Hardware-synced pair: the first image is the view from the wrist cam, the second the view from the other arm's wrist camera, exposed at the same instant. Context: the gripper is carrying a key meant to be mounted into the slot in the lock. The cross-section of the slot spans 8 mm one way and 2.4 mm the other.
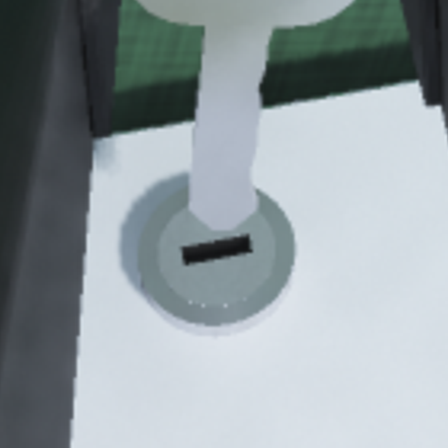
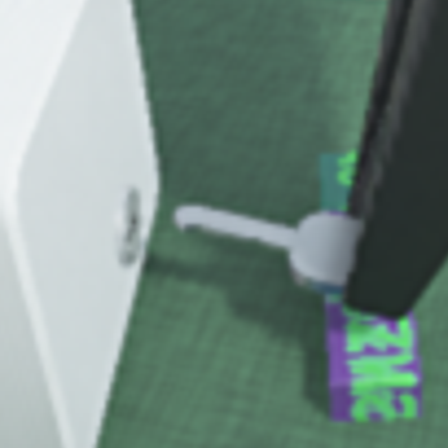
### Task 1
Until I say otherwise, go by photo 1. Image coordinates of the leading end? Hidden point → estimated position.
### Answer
(221, 223)

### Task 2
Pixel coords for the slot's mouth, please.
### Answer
(216, 249)

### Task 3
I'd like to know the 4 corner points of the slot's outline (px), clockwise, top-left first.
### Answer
(181, 247), (249, 234), (252, 252), (183, 266)

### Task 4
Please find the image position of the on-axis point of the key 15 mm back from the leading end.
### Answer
(231, 114)

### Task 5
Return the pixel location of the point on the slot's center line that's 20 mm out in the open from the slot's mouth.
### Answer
(210, 140)

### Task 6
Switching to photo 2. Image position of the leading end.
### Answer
(175, 214)

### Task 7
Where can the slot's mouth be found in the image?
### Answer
(132, 225)

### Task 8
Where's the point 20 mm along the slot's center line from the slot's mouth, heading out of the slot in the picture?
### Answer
(219, 226)

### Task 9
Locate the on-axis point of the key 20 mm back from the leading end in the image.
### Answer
(261, 235)

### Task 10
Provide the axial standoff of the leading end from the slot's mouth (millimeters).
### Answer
10.3

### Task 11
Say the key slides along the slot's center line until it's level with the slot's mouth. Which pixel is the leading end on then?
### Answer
(130, 214)

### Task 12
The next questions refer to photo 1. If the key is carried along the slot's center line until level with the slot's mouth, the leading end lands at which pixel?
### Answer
(224, 277)

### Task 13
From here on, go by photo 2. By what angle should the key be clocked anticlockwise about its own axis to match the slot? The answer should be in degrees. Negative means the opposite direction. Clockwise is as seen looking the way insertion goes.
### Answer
6.9

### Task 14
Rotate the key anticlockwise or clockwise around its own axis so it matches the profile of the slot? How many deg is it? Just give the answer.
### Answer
6.9° anticlockwise

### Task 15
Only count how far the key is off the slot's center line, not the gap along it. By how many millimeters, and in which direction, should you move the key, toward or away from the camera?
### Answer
2.6 mm away from the camera

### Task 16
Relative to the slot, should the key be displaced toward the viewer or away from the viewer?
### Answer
Away from the viewer

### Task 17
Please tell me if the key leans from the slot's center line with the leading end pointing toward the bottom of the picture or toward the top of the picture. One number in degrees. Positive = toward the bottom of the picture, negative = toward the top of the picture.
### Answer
-13.0
